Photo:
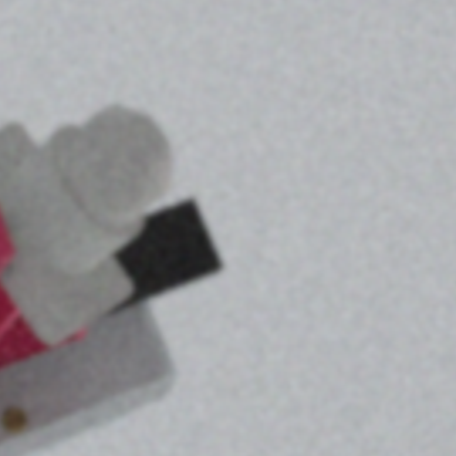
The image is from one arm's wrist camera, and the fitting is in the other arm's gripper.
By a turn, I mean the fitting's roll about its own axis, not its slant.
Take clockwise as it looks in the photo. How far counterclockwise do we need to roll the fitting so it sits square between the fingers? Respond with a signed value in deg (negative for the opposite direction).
-13
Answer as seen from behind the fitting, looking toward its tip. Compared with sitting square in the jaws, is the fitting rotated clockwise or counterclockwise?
clockwise
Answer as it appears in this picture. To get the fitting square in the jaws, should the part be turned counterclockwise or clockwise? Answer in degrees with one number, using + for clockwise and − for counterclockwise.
13
